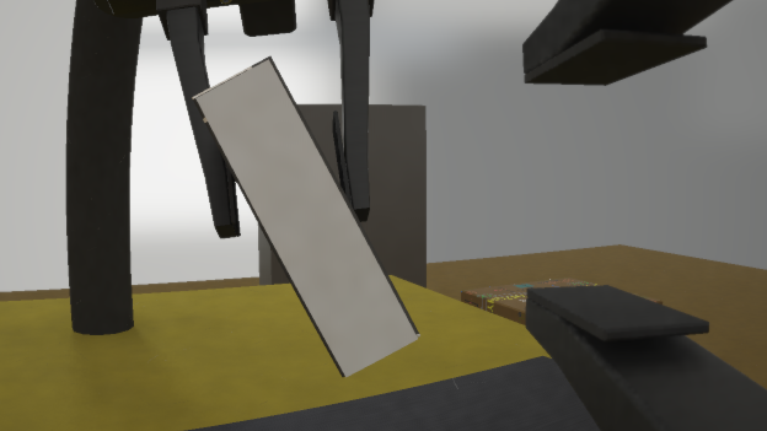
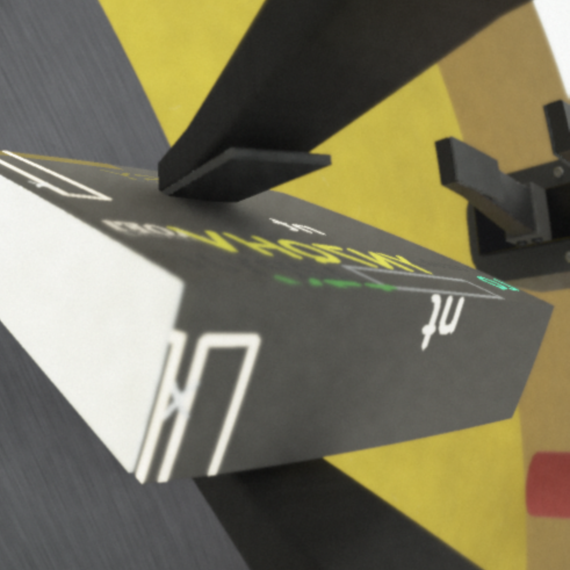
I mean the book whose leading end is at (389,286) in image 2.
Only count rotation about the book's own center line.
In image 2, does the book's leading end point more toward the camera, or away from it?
away
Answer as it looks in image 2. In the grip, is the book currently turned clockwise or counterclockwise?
clockwise
